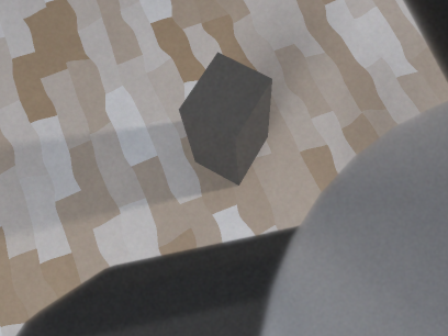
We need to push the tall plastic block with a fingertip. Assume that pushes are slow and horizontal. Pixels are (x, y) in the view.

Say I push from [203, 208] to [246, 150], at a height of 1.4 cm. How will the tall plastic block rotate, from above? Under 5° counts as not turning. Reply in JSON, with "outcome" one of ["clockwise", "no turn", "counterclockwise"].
{"outcome": "counterclockwise"}
